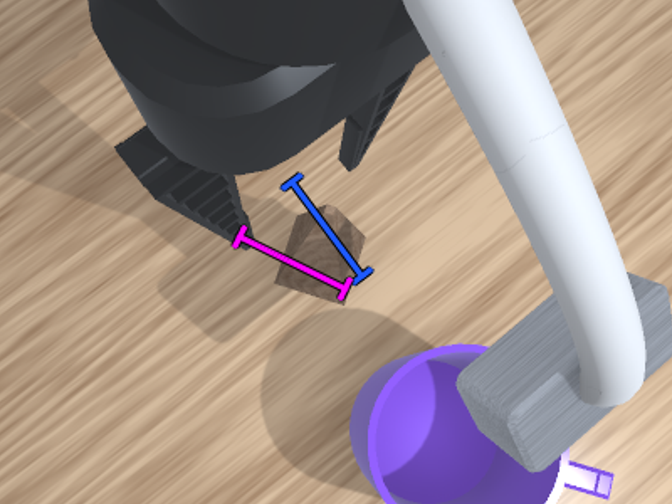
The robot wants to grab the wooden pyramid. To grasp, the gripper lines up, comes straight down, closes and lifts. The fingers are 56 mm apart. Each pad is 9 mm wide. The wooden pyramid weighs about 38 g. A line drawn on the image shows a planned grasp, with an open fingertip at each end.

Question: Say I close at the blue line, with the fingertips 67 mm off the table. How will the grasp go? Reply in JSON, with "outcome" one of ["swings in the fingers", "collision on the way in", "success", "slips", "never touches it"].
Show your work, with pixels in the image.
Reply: Open fingertips: [291, 181] and [361, 276]
Way in: clear.
The fingers overlap it by 25 mm from their tips.
Width at the pads: 19 mm
Once gripped, the pads press on it about 15° from head-on.
Weight: about 38 g
Center of mass: [322, 249], 0 mm horizontally from the middle of where it's gripped
The pads can hold that.
Answer: {"outcome": "success"}
